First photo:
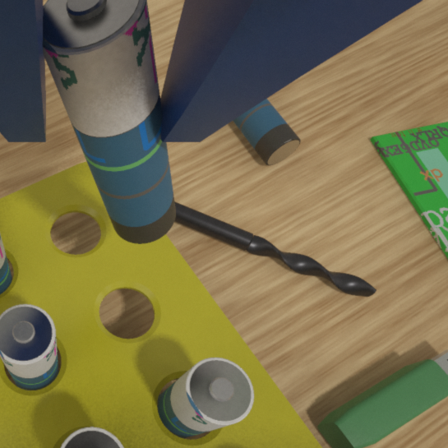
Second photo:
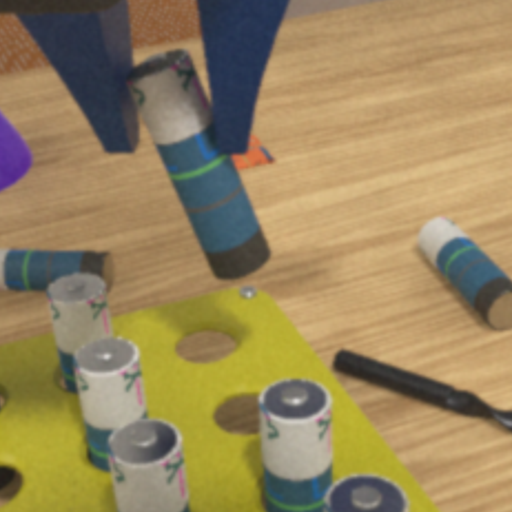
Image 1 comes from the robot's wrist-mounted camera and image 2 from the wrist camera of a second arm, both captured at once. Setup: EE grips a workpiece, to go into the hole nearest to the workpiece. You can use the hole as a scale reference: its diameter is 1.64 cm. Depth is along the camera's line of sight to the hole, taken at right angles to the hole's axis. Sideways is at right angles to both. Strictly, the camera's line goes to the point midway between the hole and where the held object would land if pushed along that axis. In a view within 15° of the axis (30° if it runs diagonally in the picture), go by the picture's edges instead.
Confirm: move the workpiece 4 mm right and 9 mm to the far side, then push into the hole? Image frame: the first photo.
No. That move goes the wrong way. Tilt the workpiece's back end 16° right and 7° to the far side, pivoting on its tip. Shift the workpiece 4 mm right and 9 mm to the near side. Then slide it straight in.
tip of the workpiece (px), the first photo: (143, 216)
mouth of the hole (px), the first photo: (127, 310)
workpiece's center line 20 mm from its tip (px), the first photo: (128, 161)
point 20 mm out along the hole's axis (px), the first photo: (137, 282)
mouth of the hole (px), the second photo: (246, 409)
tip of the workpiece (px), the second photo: (242, 263)
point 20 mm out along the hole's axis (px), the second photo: (241, 340)
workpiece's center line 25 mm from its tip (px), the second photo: (201, 168)
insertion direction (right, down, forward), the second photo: [0.09, 0.85, 0.52]
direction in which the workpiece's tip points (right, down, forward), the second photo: [0.38, 0.81, 0.45]
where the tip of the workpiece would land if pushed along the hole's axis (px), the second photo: (251, 383)
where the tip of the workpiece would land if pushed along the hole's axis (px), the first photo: (124, 279)

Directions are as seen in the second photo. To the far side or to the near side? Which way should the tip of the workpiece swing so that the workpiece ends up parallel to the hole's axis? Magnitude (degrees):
far side, 2°

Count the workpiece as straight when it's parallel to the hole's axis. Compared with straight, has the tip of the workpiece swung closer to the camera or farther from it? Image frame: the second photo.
closer
